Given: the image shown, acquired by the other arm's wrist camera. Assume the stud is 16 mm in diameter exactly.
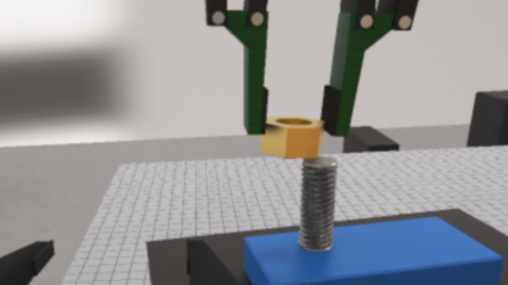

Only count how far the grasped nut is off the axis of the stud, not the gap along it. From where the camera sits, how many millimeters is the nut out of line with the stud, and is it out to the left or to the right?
12.8 mm, to the left

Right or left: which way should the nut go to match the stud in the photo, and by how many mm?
Right, 12.8 mm

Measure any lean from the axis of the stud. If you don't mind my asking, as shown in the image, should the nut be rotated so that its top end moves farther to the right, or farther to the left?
Its top end should move 3.8° farther to the left.

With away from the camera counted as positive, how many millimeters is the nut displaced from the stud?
7.8 mm
